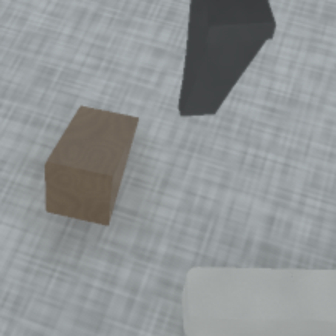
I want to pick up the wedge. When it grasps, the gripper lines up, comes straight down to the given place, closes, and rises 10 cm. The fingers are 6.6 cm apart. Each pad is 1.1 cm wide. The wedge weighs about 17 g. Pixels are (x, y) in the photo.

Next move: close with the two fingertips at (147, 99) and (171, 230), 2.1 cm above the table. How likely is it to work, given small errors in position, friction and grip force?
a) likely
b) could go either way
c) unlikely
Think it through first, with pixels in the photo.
Way in: clear.
Between the pads: nothing. They close 0.8 cm to the side of it.
Answer: c
